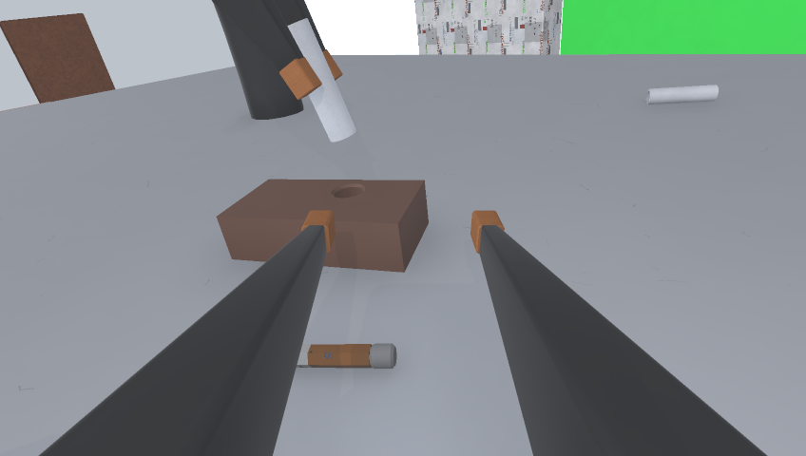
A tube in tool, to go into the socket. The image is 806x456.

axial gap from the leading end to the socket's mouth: 32 mm
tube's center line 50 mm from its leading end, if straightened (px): [324, 31]
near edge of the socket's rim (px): [349, 196]
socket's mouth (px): [348, 190]
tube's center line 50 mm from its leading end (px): [299, 38]
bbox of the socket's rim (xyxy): [333, 184, 362, 196]
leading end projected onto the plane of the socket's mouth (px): [353, 190]
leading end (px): [343, 135]
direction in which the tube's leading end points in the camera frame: [0.35, 0.81, 0.46]
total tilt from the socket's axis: 14°
